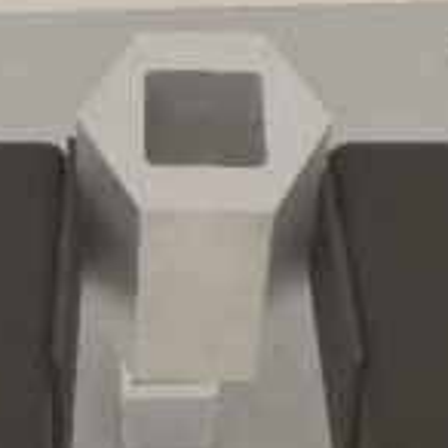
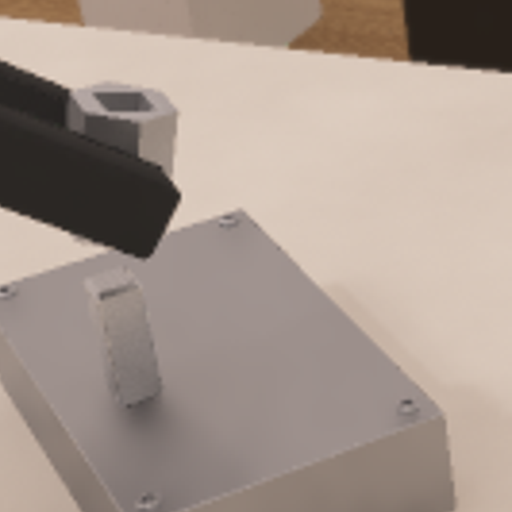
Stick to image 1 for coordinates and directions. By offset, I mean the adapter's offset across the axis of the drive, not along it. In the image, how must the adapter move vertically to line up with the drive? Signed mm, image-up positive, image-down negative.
-2.0 mm

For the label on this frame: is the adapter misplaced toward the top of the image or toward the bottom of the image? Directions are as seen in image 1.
Top

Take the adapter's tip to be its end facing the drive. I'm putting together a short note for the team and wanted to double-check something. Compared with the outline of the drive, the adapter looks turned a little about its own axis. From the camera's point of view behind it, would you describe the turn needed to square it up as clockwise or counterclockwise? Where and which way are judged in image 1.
Counterclockwise

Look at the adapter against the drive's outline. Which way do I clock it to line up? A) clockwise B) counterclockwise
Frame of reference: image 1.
B

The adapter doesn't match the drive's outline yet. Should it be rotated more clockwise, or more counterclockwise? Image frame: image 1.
It should be rotated more counterclockwise.

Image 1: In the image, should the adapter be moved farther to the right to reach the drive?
No

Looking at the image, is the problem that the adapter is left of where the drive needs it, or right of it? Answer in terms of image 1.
It's right of it.

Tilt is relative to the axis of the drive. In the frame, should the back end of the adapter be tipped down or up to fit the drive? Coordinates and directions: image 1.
down

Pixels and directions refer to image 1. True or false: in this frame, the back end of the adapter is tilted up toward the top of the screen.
True
